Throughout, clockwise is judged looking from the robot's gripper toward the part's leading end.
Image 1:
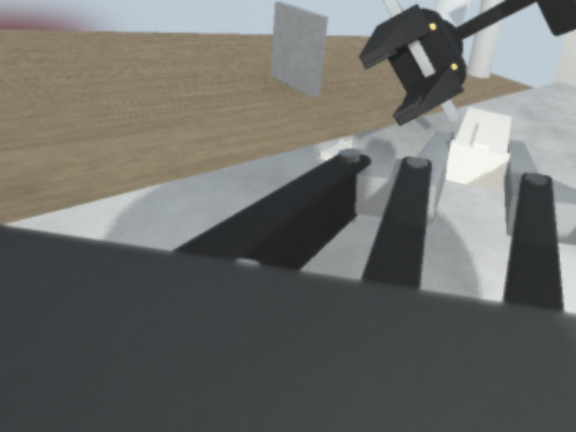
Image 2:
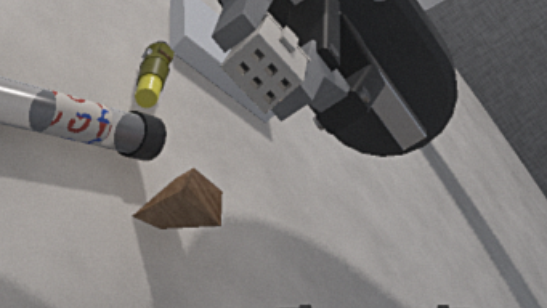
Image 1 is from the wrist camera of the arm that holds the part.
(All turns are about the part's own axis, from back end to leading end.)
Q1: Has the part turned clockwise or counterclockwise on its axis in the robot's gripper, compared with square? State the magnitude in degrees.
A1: clockwise, 5 deg
